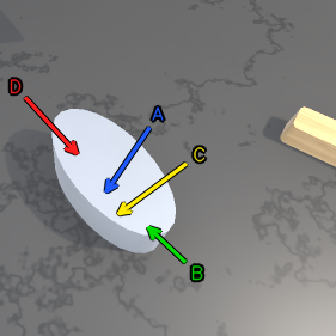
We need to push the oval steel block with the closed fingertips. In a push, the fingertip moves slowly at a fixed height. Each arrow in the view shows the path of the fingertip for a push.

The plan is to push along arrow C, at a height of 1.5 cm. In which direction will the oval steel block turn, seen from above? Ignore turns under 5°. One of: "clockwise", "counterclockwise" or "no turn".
clockwise

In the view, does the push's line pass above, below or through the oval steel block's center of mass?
Below it

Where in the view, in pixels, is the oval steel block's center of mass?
(107, 180)

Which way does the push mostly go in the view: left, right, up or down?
left

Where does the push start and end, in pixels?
From (185, 164) to (119, 213)
